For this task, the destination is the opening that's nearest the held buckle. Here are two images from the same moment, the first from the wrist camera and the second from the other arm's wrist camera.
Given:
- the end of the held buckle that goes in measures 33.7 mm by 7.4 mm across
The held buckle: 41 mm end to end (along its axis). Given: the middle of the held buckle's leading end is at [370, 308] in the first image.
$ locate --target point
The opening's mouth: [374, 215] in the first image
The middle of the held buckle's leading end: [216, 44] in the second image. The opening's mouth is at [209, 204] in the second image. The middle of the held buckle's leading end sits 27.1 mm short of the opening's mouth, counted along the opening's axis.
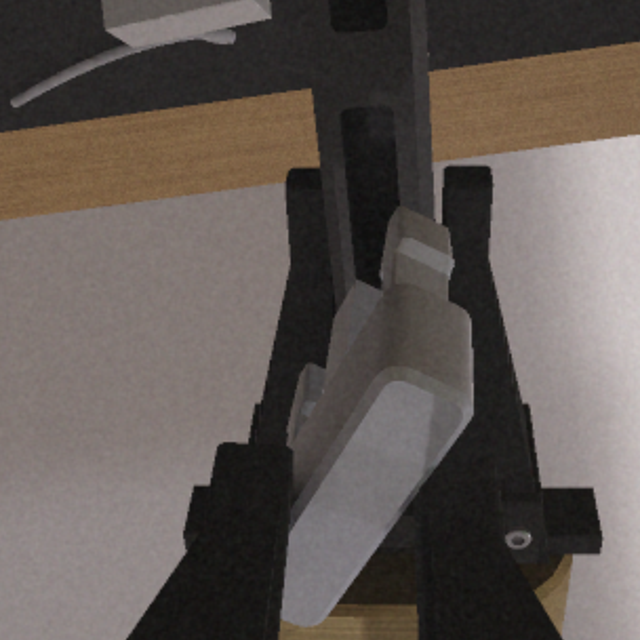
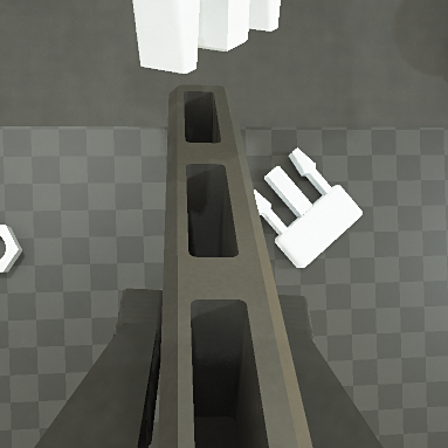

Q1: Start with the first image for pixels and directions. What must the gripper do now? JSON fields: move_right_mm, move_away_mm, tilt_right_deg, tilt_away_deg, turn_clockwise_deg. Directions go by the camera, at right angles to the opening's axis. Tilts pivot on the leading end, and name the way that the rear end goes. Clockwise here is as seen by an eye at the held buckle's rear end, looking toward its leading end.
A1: {"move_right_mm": 0.0, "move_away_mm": -0.1, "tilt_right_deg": 2, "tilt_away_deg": 0, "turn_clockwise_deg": -31}
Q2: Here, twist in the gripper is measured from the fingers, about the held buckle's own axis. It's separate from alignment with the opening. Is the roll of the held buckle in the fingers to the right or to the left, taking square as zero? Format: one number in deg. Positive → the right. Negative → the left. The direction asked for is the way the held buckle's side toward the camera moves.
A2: 23
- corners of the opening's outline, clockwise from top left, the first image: [339, 109], [393, 105], [406, 309], [358, 312]
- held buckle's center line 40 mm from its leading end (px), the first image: [347, 507]
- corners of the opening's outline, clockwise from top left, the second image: [185, 163], [224, 164], [239, 257], [188, 257]
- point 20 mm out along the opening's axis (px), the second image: [213, 91]
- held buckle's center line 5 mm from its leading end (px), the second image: [216, 8]
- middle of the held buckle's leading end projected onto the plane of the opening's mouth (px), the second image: [209, 204]
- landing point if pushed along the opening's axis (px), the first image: [374, 215]
